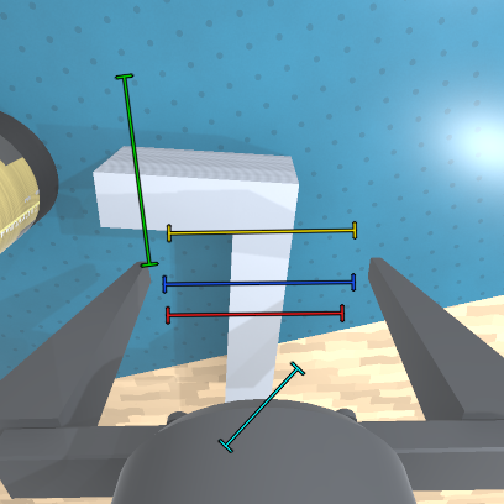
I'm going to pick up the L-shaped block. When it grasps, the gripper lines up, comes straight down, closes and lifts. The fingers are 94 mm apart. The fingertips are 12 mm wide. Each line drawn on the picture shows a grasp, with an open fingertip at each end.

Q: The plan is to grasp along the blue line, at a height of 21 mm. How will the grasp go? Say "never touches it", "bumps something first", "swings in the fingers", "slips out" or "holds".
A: holds
